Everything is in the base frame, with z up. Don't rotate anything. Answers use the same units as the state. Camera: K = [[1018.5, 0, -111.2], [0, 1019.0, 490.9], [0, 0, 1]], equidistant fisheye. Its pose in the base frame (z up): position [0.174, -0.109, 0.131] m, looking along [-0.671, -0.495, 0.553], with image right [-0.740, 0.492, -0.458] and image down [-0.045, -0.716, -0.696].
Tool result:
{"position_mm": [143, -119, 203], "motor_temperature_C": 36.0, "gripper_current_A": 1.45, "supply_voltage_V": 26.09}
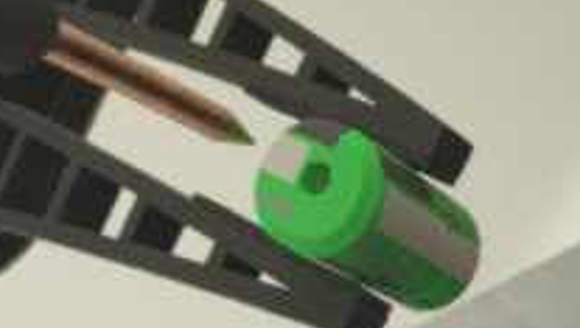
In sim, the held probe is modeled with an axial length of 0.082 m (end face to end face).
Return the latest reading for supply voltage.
26.09 V
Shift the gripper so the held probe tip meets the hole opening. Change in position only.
[-11, 1, -2]
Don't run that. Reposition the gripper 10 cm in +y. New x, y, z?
[143, -19, 203]
